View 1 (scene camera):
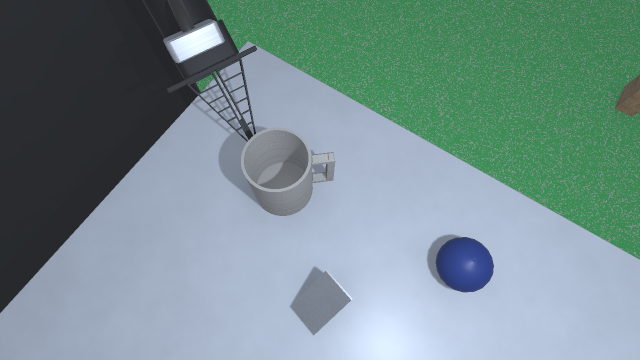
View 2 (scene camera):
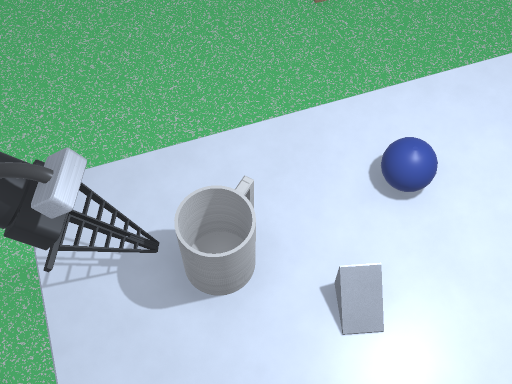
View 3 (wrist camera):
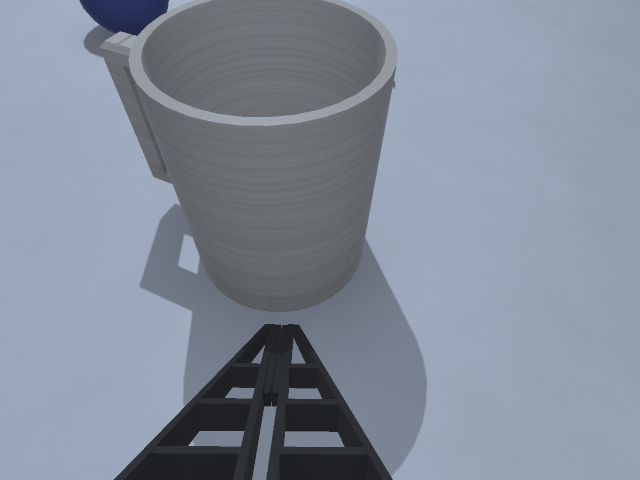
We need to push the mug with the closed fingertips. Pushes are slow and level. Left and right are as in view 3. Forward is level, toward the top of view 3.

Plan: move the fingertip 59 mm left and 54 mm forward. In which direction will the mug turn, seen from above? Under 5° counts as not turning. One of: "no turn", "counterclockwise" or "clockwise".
no turn

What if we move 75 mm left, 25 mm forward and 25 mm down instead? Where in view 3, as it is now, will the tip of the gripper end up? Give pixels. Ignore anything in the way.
(109, 299)

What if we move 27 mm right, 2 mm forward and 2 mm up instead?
(362, 324)

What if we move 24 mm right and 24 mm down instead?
(348, 358)

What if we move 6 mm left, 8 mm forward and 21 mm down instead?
(270, 334)

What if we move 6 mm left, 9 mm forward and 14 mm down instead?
(268, 325)
